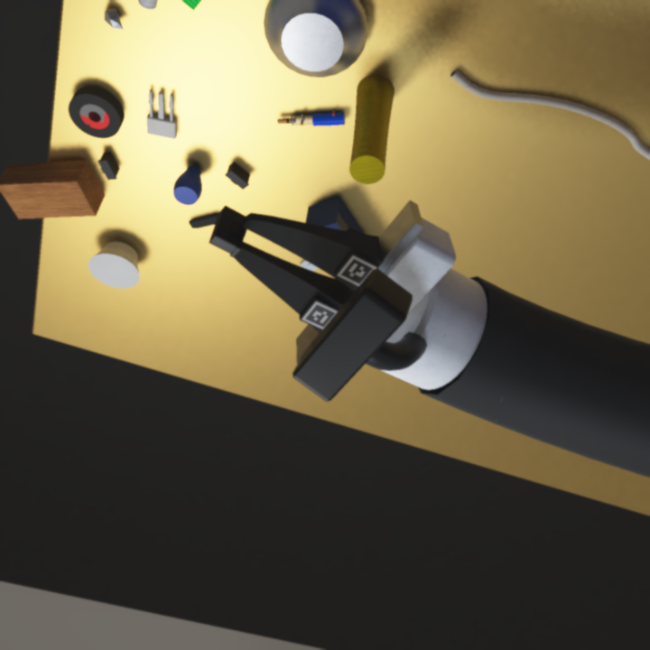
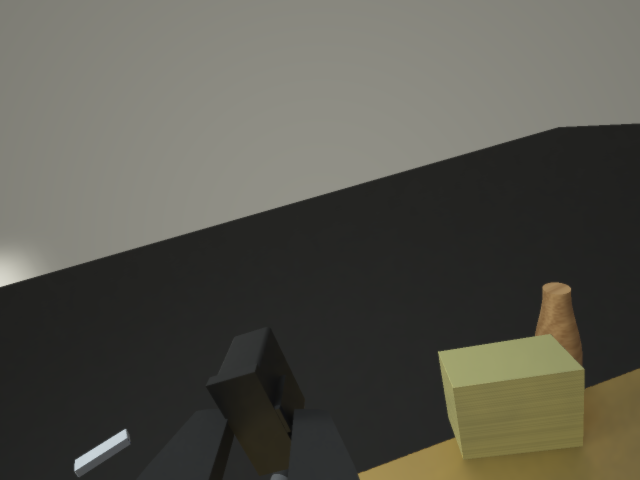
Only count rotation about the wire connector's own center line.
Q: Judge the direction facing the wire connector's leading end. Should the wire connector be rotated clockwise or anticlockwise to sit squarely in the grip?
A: Anticlockwise
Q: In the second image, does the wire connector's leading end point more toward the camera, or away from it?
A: Away
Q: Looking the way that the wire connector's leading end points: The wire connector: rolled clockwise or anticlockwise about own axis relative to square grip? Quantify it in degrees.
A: 20° anticlockwise
